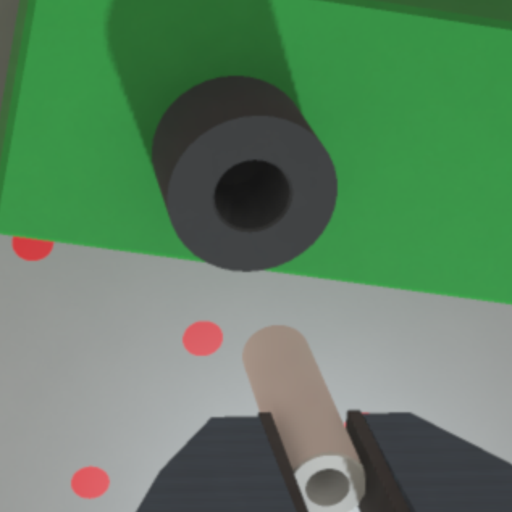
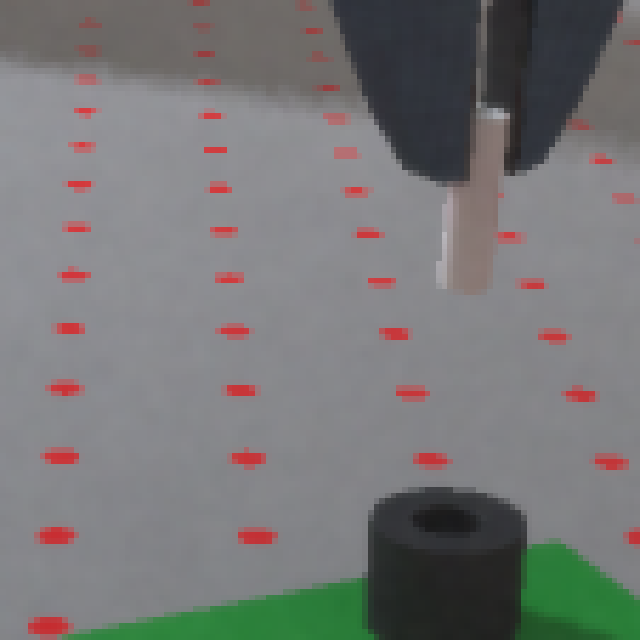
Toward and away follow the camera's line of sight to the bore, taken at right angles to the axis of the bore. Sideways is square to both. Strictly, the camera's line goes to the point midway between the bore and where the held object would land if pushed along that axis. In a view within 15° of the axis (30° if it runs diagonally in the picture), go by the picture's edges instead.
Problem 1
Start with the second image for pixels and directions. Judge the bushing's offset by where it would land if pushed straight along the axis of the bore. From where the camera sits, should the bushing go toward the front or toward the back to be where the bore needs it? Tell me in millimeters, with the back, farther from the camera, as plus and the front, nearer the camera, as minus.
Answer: -5.1 mm
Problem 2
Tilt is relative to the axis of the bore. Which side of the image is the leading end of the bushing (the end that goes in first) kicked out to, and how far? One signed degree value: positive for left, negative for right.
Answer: 2.0°
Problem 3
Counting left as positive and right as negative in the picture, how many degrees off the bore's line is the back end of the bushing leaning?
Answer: -2.0°
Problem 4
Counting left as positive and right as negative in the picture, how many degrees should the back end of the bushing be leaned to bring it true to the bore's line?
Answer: 2.0°
